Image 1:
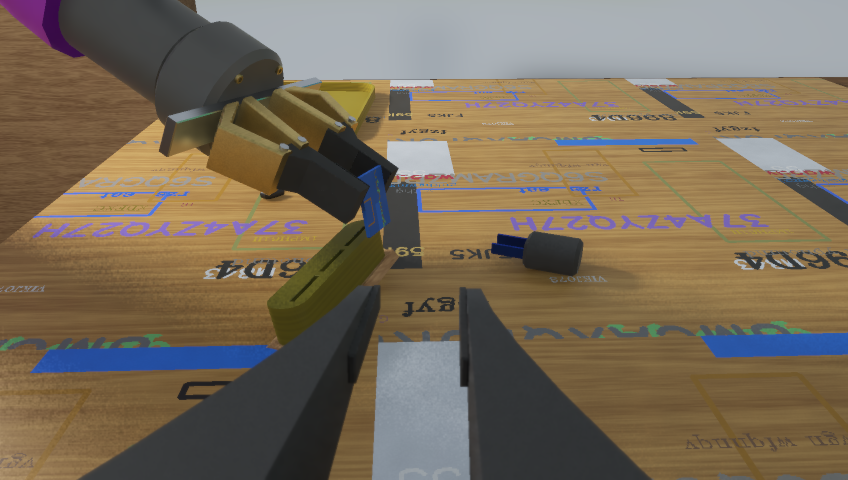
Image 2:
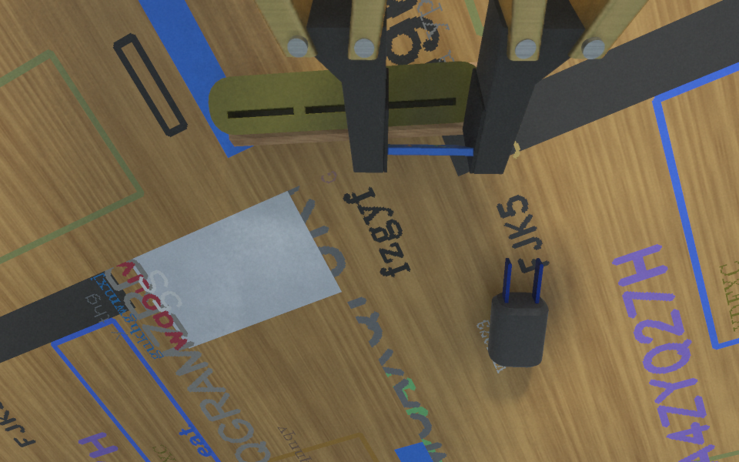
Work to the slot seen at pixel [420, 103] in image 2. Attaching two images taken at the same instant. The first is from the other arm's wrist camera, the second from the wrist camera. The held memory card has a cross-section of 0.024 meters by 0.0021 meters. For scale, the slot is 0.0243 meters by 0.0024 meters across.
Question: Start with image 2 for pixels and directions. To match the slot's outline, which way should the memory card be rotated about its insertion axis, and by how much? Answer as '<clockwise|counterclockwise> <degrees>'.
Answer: counterclockwise 4
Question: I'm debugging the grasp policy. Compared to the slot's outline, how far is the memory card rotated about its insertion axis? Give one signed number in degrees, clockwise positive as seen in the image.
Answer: 4°
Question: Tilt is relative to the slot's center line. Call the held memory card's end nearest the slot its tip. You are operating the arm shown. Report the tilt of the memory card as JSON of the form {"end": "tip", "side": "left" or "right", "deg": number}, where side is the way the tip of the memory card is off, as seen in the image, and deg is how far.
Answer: {"end": "tip", "side": "left", "deg": 4}
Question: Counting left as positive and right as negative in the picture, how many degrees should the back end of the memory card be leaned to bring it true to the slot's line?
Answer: 4°
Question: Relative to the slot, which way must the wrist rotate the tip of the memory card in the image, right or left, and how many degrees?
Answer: Right, 4 degrees
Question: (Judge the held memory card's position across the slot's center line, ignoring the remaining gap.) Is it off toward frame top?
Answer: No
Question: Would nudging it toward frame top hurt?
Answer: No
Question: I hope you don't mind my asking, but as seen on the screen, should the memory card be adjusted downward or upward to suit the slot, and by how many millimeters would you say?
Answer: Upward, 14.9 mm
